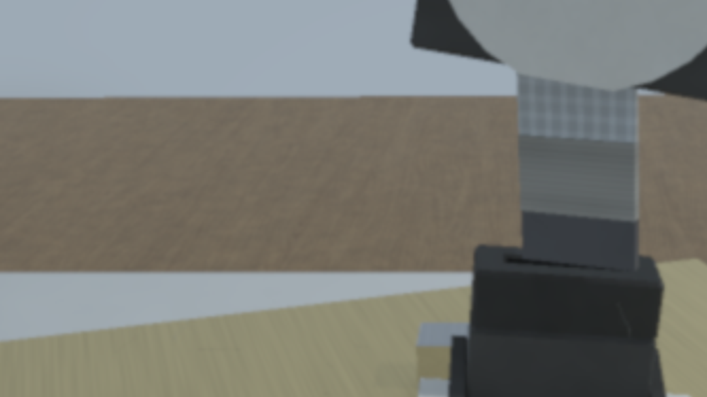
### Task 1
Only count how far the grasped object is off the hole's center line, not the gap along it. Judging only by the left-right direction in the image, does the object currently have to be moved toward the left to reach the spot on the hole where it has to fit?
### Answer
Yes
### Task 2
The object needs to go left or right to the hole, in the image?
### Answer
Left
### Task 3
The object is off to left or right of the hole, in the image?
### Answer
Right
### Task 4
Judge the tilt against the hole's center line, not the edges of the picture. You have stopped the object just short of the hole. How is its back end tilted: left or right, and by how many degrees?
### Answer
Left, 7°
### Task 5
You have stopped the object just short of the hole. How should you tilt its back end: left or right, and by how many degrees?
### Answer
Right, 7°
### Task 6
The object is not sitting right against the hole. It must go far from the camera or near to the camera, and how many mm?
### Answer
Far from the camera, by 7 mm.
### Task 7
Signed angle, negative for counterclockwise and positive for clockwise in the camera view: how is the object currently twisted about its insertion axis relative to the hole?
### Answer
27°
